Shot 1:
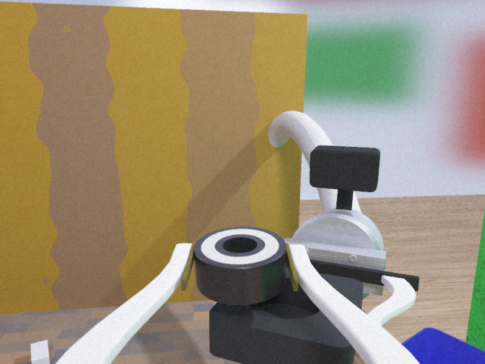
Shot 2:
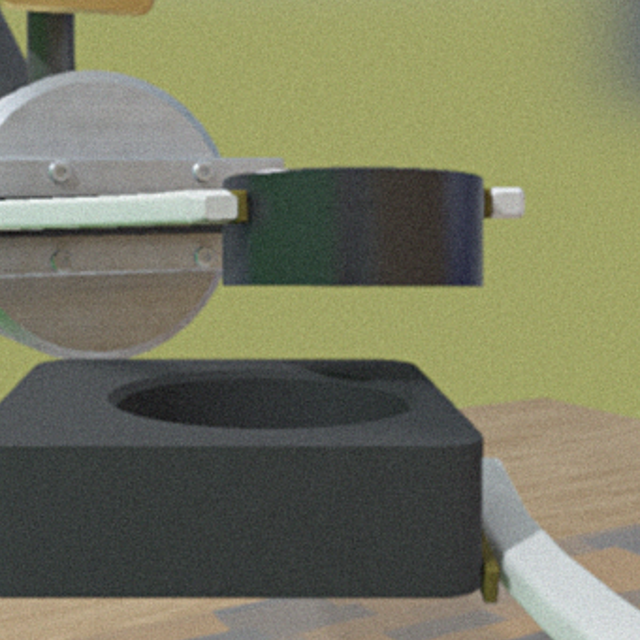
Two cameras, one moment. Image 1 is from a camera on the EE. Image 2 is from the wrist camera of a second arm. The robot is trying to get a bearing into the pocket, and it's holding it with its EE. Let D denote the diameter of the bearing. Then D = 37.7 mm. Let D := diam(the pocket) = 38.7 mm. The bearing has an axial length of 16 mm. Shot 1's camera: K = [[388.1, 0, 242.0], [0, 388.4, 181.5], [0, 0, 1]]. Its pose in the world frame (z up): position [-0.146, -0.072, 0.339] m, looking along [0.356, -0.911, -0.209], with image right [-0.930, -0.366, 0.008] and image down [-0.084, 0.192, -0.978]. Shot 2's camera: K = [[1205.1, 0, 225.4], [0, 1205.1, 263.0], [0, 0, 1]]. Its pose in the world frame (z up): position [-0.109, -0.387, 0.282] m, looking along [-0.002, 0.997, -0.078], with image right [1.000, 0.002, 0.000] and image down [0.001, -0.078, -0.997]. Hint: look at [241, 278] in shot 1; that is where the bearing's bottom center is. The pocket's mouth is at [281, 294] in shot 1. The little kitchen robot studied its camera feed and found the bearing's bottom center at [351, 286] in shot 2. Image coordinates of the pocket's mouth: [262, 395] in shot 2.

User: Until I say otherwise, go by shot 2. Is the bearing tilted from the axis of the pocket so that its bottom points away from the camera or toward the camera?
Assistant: Toward
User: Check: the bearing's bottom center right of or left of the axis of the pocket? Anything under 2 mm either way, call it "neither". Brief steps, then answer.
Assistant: Bottom at [351, 286], pocket at [262, 395]
Gap along the axis ≈ 12.7 mm
Pushed straight in, it lands at [350, 373]
Its miss has a component of 87.7 px right
Scale that way ≈ 7.2 px/mm
Offset = 87.7 / 7.2 = 12.2 mm
So: Right
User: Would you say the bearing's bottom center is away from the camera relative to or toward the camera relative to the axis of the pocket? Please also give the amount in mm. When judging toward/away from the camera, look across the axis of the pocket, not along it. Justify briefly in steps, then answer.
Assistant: Shot 2: bottom at [351, 286], pocket at [262, 395]
Shot 1: bottom at [241, 278], pocket at [281, 294]
Let g be the gap along the axis, d the offset away from shot 2's camera, and s the offset to the right in shot 2
s ≈ 12.2 mm
In shot 2 it looks 15.8 mm out along the axis: 0.98 g + 0.19 d - 0.01 s = 15.8
In shot 1 it looks 5.2 mm out along the axis: 0.88 g - 0.44 d + 0.15 s = 5.2
Solving: g = 12.8 mm, d = 17.9 mm
So: 17.9 mm away
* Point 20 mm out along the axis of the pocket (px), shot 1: [283, 252]
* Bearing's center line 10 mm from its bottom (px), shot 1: [240, 257]
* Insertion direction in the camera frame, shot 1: [-0.01, 0.98, 0.21]
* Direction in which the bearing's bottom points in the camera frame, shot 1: [0.03, 0.95, 0.30]
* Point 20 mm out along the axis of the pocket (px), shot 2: [263, 244]
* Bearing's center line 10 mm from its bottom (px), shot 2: [351, 217]
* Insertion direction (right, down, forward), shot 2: [0.00, 1.00, 0.08]
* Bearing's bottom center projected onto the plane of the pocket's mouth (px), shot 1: [240, 306]
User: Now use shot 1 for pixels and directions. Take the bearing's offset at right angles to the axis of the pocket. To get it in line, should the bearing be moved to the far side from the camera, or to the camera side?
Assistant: To the far side from the camera, 12.0 mm.
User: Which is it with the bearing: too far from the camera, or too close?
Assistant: Too close to the camera, 12.0 mm.
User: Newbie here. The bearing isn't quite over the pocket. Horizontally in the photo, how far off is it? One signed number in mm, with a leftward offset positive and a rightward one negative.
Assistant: +18.0 mm
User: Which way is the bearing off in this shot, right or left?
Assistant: It's off to the left.
